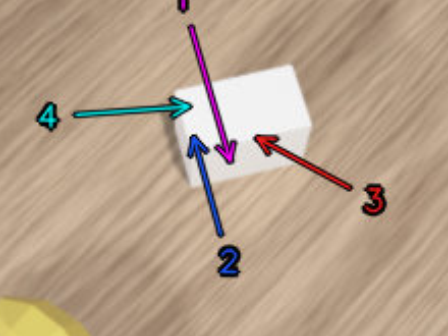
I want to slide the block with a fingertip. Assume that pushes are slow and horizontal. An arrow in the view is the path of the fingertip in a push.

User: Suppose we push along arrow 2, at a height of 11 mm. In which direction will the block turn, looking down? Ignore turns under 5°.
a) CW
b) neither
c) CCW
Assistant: a
